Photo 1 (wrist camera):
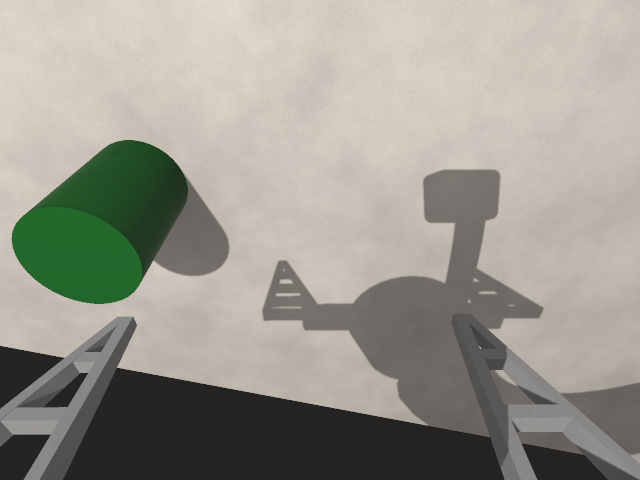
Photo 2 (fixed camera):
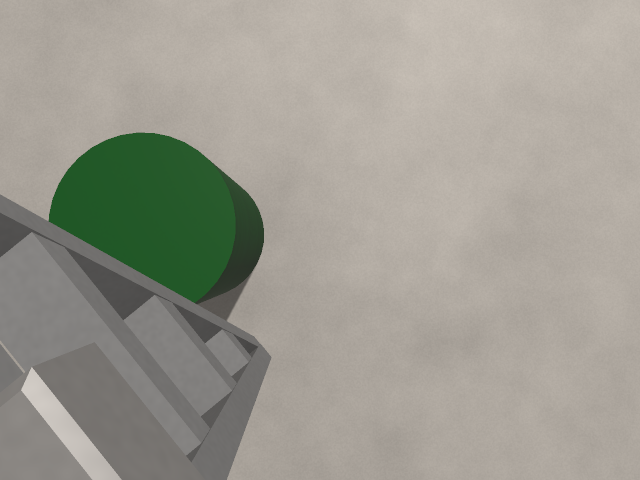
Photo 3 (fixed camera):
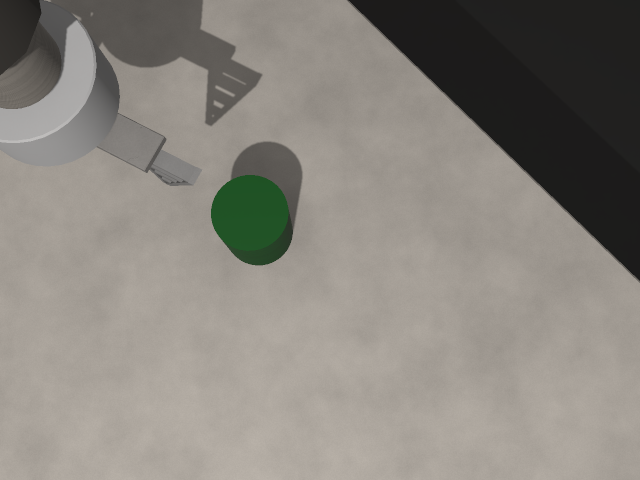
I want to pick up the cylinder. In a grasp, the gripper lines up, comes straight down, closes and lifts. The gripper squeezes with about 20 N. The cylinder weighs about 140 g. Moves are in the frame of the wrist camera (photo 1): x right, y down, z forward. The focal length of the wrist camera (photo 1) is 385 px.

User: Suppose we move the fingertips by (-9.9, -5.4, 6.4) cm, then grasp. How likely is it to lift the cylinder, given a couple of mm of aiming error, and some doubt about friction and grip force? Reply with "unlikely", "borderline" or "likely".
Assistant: unlikely
